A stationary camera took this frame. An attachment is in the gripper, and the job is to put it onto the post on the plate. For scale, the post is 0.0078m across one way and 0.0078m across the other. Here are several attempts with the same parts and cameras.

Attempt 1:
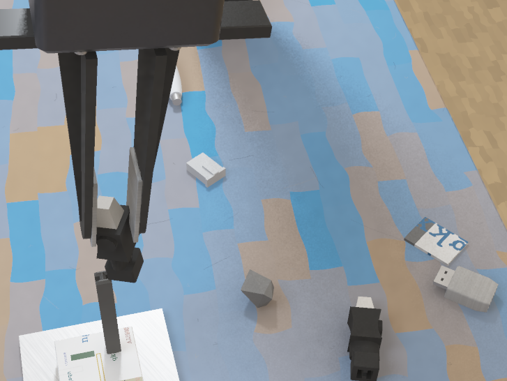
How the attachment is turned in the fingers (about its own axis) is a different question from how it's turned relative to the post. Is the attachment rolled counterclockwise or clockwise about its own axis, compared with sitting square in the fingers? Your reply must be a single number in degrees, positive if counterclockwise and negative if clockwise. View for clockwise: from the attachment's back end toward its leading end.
-27.6
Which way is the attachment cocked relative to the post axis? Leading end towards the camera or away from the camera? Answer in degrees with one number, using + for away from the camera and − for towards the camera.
0.1
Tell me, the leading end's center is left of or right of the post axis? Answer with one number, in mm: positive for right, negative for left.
11.8
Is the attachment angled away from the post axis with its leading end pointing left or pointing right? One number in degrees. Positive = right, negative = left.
7.5
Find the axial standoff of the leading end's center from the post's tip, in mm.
1.3 mm

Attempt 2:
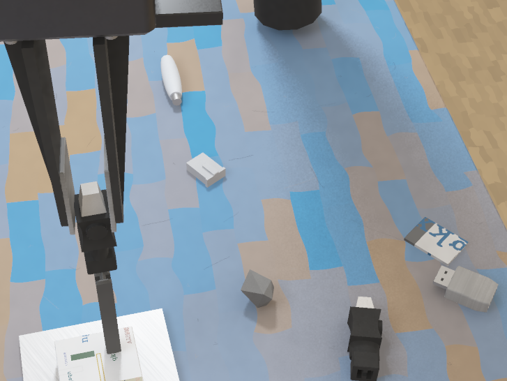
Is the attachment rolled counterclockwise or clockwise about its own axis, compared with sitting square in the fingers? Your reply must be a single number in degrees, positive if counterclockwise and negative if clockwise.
8.4
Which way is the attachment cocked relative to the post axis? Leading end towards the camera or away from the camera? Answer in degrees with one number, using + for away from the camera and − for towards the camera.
-0.1
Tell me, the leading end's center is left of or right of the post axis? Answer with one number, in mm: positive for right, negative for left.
0.1
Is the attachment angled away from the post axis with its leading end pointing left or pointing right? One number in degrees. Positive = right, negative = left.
0.0
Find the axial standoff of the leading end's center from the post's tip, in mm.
11.4 mm

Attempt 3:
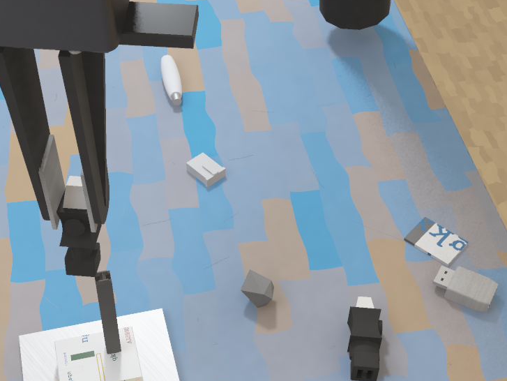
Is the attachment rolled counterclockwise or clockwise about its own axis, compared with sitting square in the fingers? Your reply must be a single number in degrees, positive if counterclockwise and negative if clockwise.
0.0
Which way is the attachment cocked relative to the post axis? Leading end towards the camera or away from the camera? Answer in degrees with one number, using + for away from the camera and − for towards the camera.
-9.5
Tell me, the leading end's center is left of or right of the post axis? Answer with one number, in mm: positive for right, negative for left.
-8.2
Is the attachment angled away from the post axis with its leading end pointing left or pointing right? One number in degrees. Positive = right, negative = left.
-3.3
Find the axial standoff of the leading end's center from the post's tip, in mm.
10.6 mm

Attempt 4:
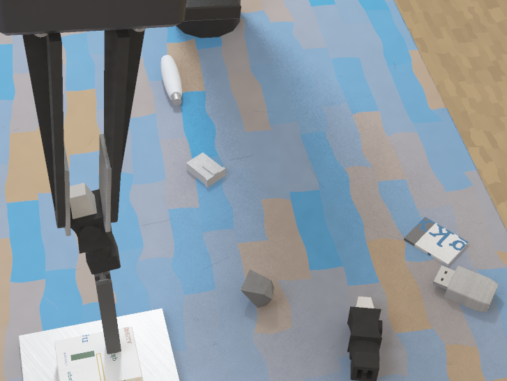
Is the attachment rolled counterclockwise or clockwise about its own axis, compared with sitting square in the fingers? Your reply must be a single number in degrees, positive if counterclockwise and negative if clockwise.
-2.7
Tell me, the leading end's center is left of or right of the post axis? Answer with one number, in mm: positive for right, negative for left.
2.1
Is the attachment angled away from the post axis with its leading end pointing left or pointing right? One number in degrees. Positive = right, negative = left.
8.7
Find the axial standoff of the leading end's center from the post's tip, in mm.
11.8 mm

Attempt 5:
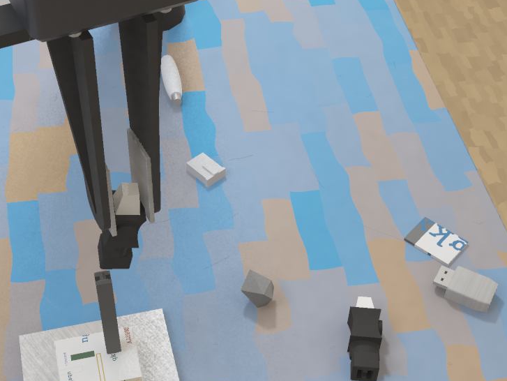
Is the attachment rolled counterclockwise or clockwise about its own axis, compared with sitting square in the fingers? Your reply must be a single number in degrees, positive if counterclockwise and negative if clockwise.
-16.2
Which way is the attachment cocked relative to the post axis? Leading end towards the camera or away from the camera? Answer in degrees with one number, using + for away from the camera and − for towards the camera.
4.2
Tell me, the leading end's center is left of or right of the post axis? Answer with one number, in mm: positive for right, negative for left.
6.4
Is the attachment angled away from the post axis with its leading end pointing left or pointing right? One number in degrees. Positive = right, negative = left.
-12.9
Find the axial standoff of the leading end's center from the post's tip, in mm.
12.0 mm

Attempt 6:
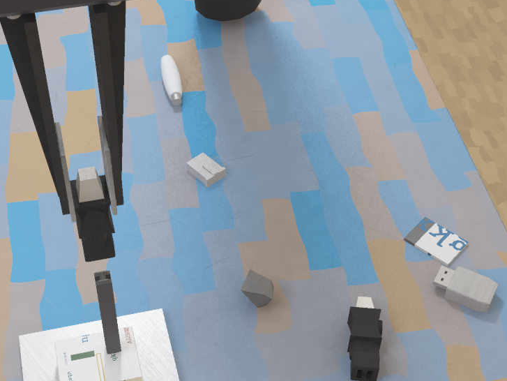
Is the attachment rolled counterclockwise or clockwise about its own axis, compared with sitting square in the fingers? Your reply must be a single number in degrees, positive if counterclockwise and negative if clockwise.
0.0
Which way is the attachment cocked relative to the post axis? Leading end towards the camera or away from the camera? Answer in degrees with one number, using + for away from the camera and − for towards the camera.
0.0
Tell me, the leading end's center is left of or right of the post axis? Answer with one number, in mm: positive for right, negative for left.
0.0
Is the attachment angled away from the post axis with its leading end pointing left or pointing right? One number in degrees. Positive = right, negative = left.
0.0
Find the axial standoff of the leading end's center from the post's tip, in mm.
20.4 mm

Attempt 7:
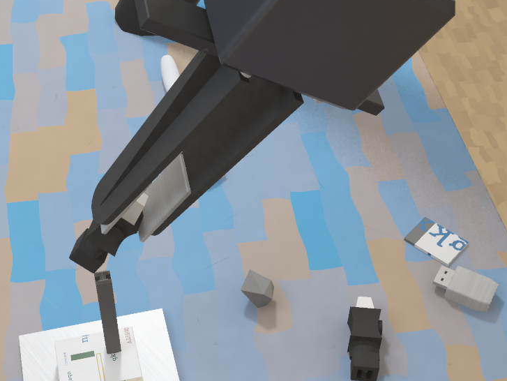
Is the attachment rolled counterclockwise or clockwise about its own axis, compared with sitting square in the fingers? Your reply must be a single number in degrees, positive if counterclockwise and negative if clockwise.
-26.0
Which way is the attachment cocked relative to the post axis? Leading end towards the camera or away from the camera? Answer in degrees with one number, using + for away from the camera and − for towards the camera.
8.6
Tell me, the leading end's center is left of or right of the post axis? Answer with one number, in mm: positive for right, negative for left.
-6.6
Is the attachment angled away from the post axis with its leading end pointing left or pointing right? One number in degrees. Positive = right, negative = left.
-33.4
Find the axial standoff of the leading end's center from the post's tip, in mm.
15.9 mm

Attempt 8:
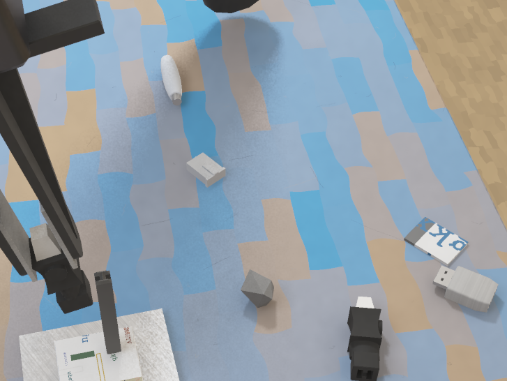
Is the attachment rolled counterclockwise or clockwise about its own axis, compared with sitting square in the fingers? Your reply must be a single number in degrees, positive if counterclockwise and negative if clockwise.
0.0
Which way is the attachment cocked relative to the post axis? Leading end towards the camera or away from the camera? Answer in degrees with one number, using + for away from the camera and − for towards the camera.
0.1
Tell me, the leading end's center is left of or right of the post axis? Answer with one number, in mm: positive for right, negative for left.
-13.6
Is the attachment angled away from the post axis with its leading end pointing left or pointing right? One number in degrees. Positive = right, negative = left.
12.1
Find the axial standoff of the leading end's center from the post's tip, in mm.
11.2 mm
